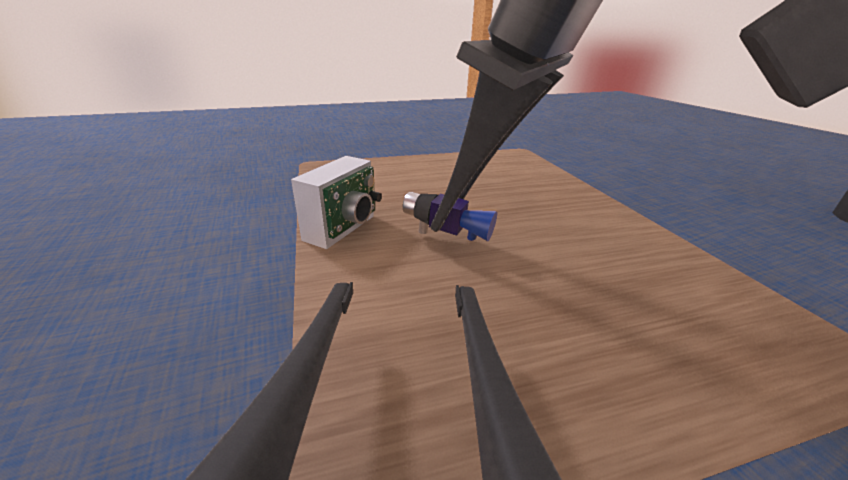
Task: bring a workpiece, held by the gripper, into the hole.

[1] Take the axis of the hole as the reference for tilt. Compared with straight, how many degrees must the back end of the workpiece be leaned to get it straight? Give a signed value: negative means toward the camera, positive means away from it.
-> -3°

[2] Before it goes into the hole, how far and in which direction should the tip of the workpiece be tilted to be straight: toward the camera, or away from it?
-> 3° away from the camera

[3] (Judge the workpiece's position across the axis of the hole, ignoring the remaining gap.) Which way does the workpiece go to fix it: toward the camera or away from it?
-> Toward the camera, 18.6 mm.

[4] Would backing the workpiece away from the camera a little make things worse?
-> Yes
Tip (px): (407, 202)
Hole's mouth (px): (363, 208)
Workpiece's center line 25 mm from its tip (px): (441, 212)
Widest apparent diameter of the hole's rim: 25 px
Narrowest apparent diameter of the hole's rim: 13 px
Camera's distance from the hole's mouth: 24.0 cm
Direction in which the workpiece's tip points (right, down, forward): [-0.90, -0.29, 0.33]
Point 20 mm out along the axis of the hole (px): (389, 215)
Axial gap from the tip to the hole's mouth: 20.7 mm
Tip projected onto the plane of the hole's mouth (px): (381, 196)
